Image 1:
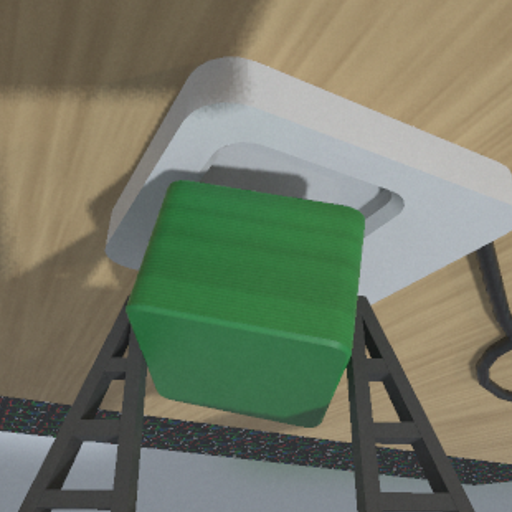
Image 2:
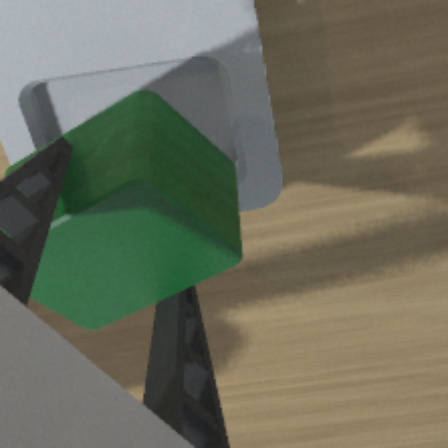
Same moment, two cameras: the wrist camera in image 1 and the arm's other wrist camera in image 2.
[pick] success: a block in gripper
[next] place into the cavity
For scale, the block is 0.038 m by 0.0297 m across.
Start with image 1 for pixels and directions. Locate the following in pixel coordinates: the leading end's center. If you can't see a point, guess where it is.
(261, 258)
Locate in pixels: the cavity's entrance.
(263, 230)
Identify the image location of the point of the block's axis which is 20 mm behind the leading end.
(238, 368)
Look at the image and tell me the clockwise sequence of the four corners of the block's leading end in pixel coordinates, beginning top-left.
(170, 177), (364, 208), (330, 319), (189, 293)
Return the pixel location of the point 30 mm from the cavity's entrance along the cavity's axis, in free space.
(259, 394)
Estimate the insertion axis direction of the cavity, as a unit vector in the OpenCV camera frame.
[0.04, -0.88, 0.48]
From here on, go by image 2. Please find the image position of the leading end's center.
(121, 168)
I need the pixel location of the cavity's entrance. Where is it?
(136, 137)
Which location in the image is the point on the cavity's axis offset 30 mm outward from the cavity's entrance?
(118, 246)
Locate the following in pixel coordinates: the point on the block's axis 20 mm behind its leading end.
(113, 256)
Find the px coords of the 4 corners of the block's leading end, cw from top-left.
(3, 171), (146, 85), (237, 166), (101, 237)
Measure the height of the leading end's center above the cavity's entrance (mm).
7.4 mm
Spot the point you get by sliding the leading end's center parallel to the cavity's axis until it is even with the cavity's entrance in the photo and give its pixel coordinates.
(126, 145)
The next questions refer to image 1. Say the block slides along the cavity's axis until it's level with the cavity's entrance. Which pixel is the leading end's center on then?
(262, 221)
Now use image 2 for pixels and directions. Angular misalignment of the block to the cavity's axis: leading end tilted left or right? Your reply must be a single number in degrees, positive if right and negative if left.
-4
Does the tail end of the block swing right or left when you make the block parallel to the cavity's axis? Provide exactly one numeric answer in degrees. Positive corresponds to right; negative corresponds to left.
-4
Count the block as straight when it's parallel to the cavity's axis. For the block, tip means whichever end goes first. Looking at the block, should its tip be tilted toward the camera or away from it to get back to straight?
away
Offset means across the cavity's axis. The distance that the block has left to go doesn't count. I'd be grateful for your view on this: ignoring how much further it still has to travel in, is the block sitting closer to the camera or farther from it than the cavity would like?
farther
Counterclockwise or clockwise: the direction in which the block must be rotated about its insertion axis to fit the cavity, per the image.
clockwise
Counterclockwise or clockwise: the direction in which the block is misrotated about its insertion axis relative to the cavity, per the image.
counterclockwise
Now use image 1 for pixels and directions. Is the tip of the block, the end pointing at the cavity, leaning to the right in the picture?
Yes
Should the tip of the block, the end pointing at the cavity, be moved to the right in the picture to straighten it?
No
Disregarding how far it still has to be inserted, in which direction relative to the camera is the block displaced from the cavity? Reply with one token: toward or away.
toward
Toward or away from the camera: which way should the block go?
Away from the camera
